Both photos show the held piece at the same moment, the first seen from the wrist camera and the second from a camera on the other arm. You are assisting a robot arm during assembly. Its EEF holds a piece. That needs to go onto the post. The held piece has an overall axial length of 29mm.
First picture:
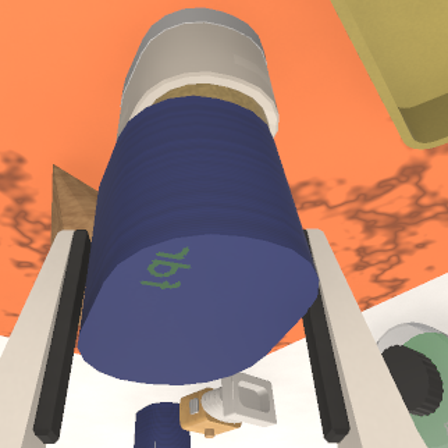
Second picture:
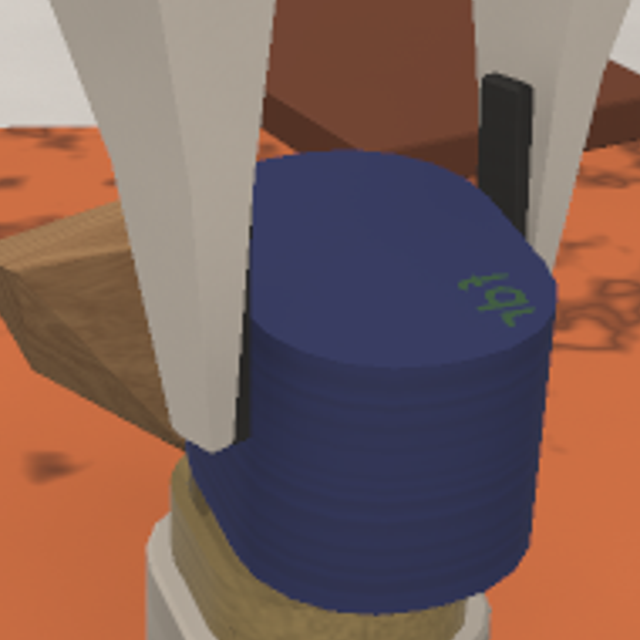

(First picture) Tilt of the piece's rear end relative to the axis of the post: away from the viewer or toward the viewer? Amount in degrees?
toward, 4.8°
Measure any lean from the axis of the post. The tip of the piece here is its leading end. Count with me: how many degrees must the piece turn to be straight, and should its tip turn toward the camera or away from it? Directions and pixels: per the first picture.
4.8 degrees, toward the camera.
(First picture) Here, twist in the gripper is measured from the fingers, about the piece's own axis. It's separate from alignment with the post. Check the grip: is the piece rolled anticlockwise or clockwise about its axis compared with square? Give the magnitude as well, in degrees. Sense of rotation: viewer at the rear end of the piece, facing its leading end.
clockwise, 21.3°
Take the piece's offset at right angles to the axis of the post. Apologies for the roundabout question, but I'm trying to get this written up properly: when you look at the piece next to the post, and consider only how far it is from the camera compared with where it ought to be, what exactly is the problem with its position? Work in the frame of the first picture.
It's too close to the camera
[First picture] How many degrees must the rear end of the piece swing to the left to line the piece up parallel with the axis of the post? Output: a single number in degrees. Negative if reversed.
2.7
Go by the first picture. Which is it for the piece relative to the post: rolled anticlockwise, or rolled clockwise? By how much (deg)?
anticlockwise, 1.9°
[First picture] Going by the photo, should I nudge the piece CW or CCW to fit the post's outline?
Nudge it 1.9° CW.
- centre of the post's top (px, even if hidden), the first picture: [194, 175]
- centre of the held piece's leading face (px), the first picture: [183, 177]
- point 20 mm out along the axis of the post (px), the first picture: [197, 264]
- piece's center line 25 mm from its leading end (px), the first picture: [191, 296]
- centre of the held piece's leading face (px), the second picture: [356, 487]
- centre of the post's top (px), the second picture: [318, 509]
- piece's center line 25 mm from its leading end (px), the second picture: [369, 285]
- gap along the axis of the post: 3.2 mm
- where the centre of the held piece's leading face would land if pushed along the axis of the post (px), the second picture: [355, 513]
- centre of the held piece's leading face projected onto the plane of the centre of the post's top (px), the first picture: [183, 165]
